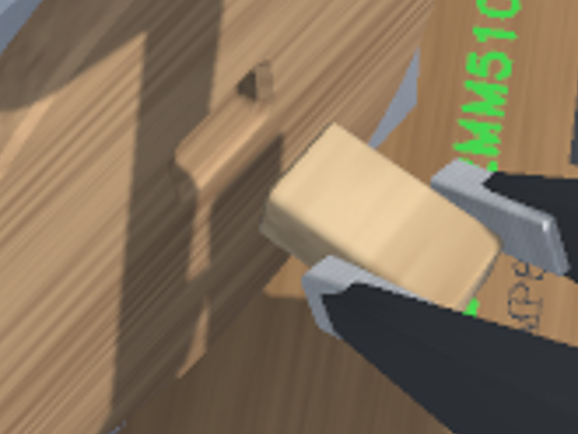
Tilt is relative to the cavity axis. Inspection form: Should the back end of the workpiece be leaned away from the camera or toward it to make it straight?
The back end should be leaned 6° toward the camera.

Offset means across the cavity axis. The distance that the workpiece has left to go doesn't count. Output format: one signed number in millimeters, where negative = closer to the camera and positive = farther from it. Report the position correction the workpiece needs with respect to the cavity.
-12

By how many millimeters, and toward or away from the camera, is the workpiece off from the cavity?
12 mm away from the camera.

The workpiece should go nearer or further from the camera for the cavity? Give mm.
Nearer, 12 mm.
